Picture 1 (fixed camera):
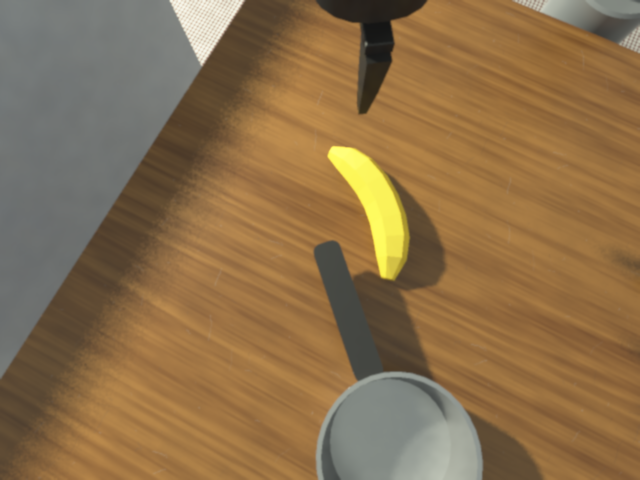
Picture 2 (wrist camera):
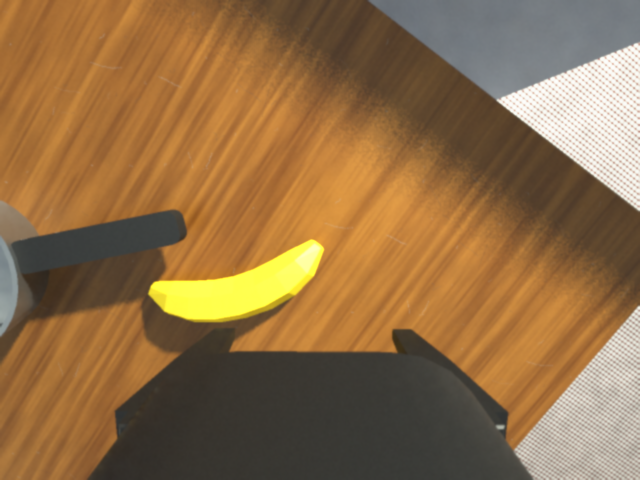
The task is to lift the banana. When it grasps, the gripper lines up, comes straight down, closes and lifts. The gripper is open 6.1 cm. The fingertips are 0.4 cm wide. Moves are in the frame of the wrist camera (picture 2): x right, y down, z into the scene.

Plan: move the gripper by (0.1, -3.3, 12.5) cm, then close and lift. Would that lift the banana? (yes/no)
no

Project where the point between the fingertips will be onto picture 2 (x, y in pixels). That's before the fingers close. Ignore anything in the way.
(317, 244)

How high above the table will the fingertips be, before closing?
0.8 cm
